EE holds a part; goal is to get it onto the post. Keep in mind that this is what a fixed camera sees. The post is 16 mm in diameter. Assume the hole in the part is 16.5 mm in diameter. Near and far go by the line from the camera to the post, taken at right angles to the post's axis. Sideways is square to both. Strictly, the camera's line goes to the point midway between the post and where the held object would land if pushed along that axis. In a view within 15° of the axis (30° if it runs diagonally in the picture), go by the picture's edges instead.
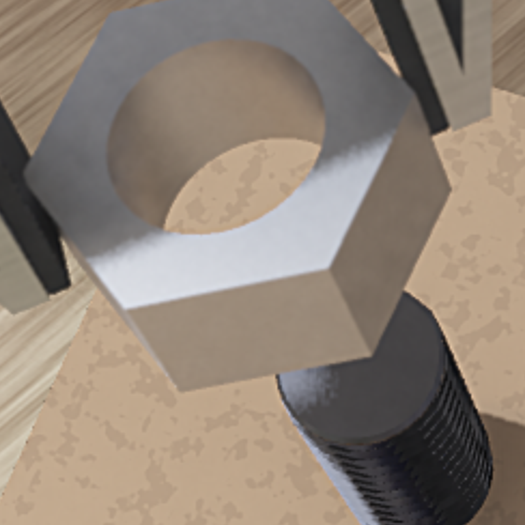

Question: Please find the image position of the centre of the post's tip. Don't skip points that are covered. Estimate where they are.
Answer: [358, 360]
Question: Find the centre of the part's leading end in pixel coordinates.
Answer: [264, 230]
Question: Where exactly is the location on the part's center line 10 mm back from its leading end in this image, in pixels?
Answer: [228, 161]
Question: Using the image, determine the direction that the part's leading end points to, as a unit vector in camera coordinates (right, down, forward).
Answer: [0.26, 0.40, 0.88]
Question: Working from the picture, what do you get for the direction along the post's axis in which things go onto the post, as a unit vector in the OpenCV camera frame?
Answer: [0.21, 0.27, 0.94]
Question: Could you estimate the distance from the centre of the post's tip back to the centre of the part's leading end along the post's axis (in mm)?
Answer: 33.7 mm
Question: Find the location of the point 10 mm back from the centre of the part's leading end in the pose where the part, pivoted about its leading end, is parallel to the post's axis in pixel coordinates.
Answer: [235, 178]
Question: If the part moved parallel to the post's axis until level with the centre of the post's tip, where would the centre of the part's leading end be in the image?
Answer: [344, 373]
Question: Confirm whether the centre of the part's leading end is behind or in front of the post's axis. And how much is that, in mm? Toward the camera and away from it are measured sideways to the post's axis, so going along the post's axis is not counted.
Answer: in front, 0.5 mm
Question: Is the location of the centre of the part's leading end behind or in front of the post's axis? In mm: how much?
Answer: in front, 0.5 mm
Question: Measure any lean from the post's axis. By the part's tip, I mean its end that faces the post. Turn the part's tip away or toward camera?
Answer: away
